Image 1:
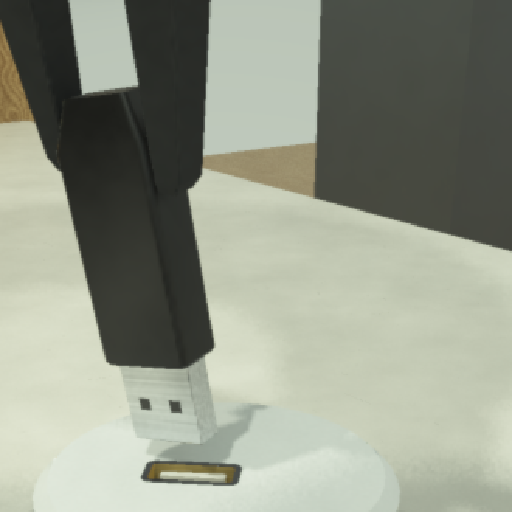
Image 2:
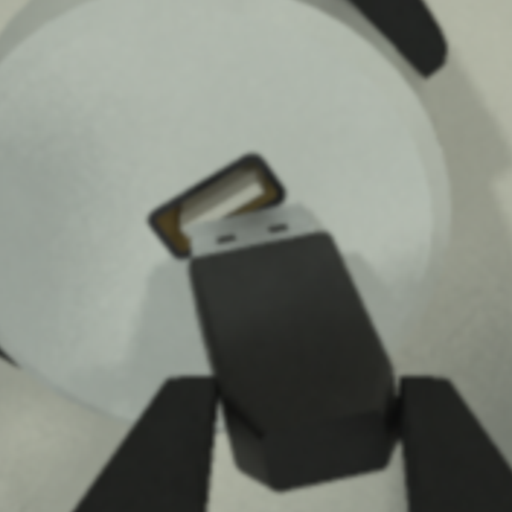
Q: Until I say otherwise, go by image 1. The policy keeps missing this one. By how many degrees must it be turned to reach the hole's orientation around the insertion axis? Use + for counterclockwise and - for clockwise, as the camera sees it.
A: 24°

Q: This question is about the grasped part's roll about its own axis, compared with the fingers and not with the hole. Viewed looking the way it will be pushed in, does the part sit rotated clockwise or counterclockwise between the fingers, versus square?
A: counterclockwise

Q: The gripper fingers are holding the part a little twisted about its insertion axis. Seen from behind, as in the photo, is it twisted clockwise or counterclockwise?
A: Counterclockwise

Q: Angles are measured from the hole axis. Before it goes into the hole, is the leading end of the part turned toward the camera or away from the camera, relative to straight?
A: toward

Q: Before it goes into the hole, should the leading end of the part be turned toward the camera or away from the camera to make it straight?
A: away

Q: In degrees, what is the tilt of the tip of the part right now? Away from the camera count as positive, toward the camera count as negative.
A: -2°

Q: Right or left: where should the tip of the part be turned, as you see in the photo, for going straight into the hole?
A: left

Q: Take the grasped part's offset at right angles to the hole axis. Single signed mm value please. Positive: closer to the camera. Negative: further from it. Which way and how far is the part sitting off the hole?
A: -2.6

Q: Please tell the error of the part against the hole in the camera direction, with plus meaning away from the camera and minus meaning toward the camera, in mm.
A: +2.6 mm

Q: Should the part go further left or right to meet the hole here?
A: right

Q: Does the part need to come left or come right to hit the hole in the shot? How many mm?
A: Right, 2.0 mm

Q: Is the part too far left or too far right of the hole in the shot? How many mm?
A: Left, 2.0 mm
